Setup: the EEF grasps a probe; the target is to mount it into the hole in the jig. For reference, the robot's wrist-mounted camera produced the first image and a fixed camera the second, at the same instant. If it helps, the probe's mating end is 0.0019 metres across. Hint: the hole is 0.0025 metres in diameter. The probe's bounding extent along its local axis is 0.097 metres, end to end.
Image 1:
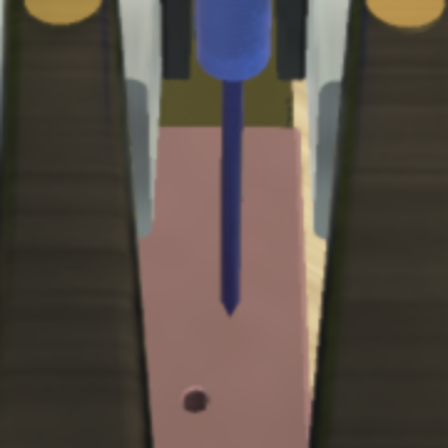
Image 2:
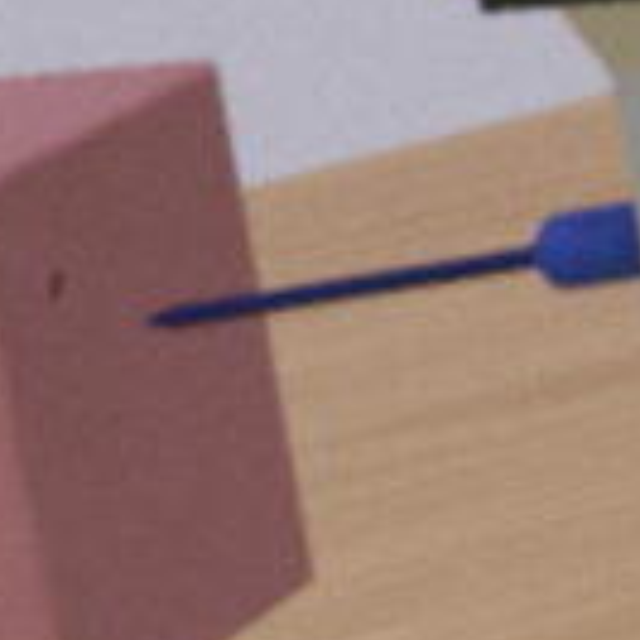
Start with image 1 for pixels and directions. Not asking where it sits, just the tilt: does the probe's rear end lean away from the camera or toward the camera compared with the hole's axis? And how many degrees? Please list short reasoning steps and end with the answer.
If it were straight, the probe would be seen about 38° from end-on
It's seen about 32° from end-on
Its rear end leans 38 - 32 = 6° toward the camera, so its leading end points away from the camera
Answer: toward, 6 degrees
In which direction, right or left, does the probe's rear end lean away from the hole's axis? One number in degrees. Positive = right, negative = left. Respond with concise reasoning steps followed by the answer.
Leading end at (230, 315)
30 mm back along its center line: (232, 112)
If it were straight, that would be at (231, 85)
The difference has a component of 0.3 px right
At about 11.73 px/mm, that's 0.3 / 11.73 = 0.0 mm
Its rear end leans asin(0.0 / 30) = 0° that way
Answer: 0
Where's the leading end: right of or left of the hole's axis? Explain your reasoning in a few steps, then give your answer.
Leading end at (230, 315), hole at (195, 399)
Gap along the axis ≈ 9.1 mm
Pushed straight in, it lands at (229, 377)
Its miss has a component of 34.0 px right
Scale that way ≈ 10.26 px/mm
Offset = 34.0 / 10.26 = 3.3 mm
Answer: right
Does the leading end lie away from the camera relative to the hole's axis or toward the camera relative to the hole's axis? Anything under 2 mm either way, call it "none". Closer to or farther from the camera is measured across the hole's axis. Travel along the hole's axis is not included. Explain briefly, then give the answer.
Image 1: leading end at (230, 315), hole at (195, 399)
Image 2: leading end at (143, 323), hole at (59, 286)
Let g be the gap along the axis, d the offset away from image 1's camera, and s the offset to the right in image 1
s ≈ 3.3 mm
In image 1 it looks 7.3 mm out along the axis: 0.58 g + 0.81 d - 0.01 s = 7.3
In image 2 it looks 6.4 mm out along the axis: 0.85 g + 0.14 d - 0.51 s = 6.4
Solving: g = 9.1 mm, d = 2.5 mm
Answer: away
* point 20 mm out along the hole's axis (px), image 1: (194, 259)
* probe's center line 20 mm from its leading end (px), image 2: (359, 286)
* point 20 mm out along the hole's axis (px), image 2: (276, 273)
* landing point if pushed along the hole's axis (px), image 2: (45, 328)
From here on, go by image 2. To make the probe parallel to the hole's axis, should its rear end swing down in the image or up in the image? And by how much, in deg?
down, 5 degrees
